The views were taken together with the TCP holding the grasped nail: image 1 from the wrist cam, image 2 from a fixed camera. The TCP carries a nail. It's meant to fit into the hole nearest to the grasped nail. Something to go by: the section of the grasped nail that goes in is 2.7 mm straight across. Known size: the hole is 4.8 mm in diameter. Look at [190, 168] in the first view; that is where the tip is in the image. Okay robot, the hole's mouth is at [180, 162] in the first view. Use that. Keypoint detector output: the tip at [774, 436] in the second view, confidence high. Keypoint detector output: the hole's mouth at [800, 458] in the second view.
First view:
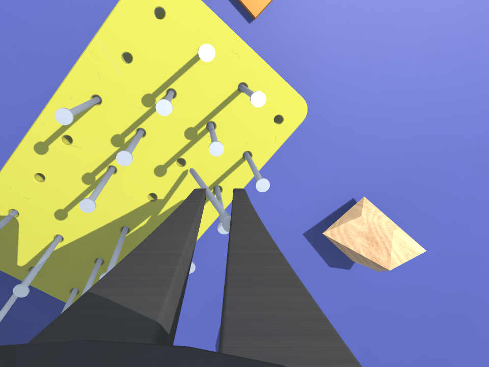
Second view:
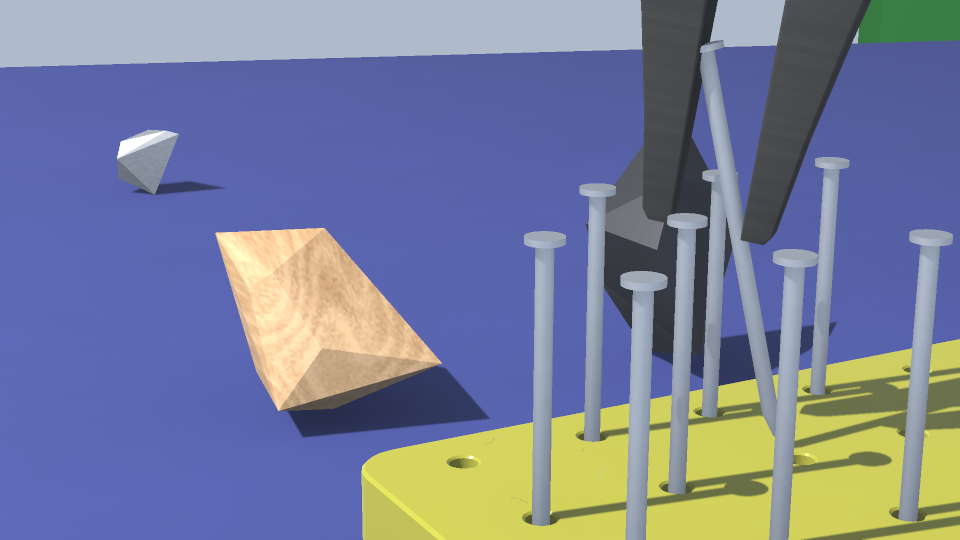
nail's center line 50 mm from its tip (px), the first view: [219, 207]
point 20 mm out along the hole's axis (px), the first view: [179, 176]
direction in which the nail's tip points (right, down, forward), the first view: [-0.36, -0.33, 0.87]
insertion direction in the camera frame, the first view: [-0.14, -0.36, 0.92]
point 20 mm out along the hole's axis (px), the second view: [807, 339]
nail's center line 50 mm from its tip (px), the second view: [720, 134]
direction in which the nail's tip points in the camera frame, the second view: [0.20, 0.96, 0.18]
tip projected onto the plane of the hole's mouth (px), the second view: [774, 449]
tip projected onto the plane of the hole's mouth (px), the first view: [190, 167]

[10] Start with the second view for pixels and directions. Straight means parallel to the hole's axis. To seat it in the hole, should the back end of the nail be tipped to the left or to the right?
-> right

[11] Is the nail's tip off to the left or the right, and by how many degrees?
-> The right, 13°

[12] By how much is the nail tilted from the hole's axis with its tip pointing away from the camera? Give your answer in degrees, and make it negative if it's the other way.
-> -2

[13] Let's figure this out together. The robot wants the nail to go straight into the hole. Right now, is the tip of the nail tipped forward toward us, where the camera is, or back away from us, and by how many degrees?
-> Forward toward us, 2 degrees.

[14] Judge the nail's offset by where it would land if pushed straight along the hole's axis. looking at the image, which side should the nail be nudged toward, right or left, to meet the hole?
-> right

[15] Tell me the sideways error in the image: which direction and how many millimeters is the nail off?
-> Left, 4.3 mm

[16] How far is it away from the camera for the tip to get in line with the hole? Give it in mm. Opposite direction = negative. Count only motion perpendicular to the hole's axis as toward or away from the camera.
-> -3.1

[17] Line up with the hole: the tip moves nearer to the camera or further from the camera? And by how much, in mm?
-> nearer, 3.1 mm

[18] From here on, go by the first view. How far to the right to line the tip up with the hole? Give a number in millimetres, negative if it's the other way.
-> -4.9

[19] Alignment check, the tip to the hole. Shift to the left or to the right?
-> left

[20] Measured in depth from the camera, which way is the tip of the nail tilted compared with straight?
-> Away from the camera

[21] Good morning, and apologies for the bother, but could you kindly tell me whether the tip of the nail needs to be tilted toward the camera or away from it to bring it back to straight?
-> Toward
